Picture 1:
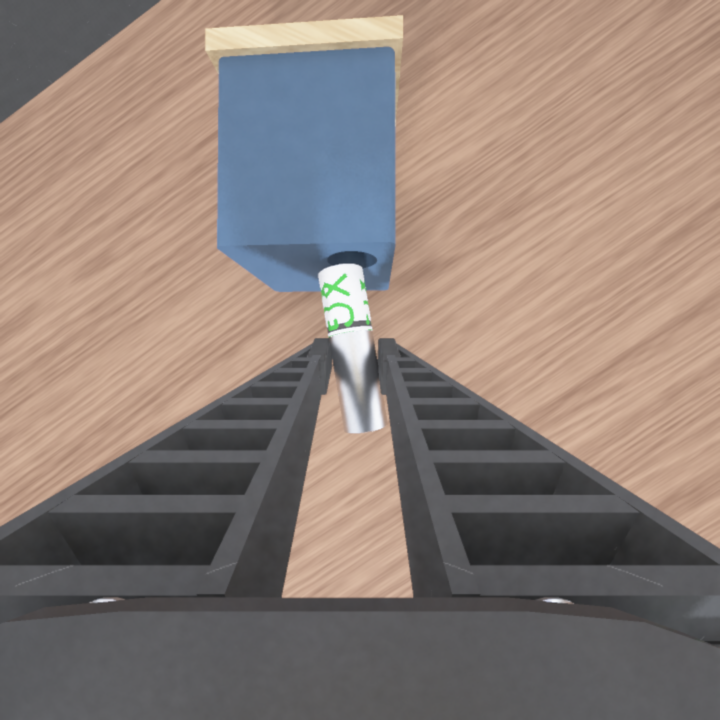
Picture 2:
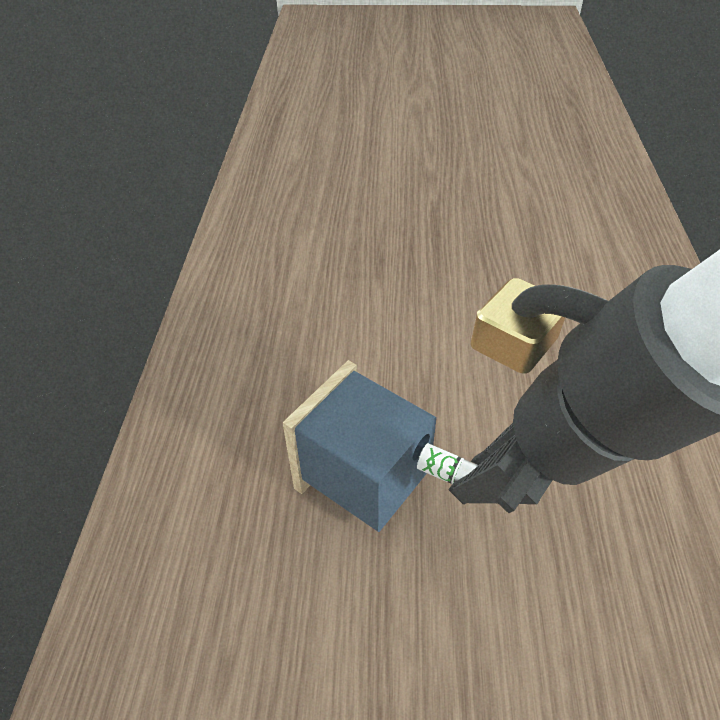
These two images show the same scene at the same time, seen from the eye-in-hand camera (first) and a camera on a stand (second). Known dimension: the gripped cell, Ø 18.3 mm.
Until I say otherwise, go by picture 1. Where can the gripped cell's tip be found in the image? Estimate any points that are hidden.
(340, 271)
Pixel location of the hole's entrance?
(352, 260)
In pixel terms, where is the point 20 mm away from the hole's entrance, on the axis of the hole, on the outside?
(352, 309)
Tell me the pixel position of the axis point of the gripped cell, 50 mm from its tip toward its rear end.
(360, 391)
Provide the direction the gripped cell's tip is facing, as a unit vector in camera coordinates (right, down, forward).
[-0.16, -0.99, 0.01]
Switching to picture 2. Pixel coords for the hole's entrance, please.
(421, 447)
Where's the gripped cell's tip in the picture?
(422, 455)
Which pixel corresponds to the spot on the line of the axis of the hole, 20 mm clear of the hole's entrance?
(446, 462)
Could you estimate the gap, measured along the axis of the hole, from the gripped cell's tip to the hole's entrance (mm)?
4.1 mm
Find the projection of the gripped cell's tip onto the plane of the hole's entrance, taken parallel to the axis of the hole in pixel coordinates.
(417, 452)
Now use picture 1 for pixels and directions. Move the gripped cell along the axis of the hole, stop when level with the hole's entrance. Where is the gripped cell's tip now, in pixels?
(340, 261)
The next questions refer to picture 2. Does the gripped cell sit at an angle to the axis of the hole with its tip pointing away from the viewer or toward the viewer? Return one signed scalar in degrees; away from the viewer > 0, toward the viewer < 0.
-6
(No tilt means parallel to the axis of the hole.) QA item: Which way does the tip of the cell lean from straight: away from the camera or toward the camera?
The tip leans 6° toward the camera.
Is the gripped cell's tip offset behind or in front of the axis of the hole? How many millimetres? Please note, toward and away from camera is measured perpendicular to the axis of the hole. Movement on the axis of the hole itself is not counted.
In front, 1.9 mm
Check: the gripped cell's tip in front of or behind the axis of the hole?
In front
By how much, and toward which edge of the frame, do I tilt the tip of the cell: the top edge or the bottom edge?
7° toward the top edge
